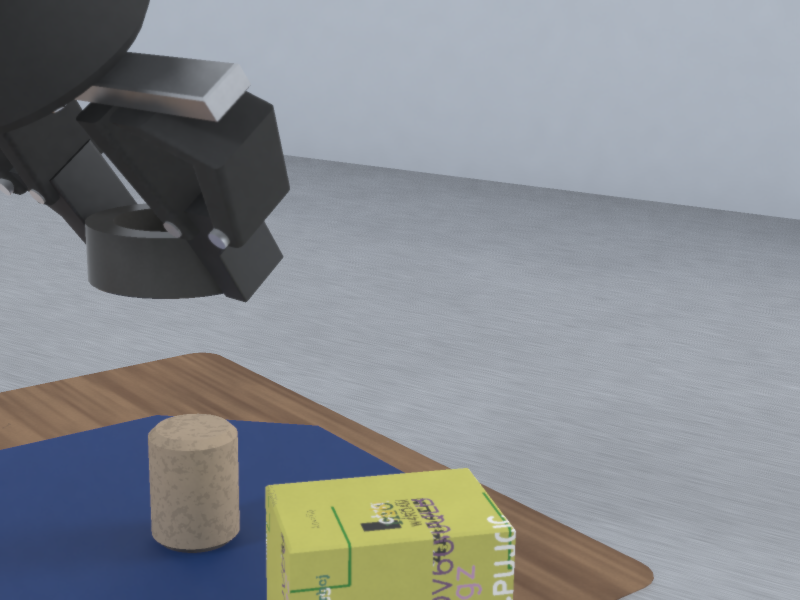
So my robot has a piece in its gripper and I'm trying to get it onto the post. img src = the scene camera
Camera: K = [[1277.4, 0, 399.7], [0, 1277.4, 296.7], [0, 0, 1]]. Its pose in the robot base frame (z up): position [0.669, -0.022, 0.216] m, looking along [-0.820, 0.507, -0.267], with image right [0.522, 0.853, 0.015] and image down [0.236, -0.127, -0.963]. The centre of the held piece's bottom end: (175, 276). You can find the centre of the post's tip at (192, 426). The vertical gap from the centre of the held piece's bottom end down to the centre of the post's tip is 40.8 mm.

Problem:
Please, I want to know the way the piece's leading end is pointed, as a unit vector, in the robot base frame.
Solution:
[0.00, 0.00, -1.00]

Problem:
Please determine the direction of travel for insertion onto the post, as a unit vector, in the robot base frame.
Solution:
[0.00, 0.00, -1.00]

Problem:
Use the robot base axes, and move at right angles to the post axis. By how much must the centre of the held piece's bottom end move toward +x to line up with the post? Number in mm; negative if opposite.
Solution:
-1.0

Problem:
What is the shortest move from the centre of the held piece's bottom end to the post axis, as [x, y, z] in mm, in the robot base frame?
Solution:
[-1.0, 3.7, 0.0]

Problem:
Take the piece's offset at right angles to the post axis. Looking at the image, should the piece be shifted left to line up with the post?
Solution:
No

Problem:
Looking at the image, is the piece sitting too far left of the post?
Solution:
Yes

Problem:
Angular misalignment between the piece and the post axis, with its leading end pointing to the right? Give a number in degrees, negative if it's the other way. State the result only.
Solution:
0

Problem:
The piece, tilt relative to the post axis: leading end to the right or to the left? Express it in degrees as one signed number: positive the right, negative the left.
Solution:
0

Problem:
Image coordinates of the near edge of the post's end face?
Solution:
(193, 440)

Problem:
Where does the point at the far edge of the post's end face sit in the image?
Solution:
(192, 413)

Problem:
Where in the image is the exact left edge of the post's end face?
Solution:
(155, 428)

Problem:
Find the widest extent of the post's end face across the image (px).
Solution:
74 px

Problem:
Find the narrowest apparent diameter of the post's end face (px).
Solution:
26 px

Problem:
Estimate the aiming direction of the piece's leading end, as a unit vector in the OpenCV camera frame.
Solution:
[-0.01, 0.96, 0.27]

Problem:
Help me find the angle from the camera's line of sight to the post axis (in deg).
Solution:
69 degrees

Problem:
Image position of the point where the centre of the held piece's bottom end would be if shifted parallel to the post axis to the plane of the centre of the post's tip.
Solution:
(180, 430)

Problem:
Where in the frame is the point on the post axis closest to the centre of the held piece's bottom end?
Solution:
(188, 273)

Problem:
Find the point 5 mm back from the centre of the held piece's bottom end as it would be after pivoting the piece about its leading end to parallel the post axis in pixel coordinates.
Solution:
(174, 256)

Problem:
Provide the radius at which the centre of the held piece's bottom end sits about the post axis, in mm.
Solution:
3.9 mm
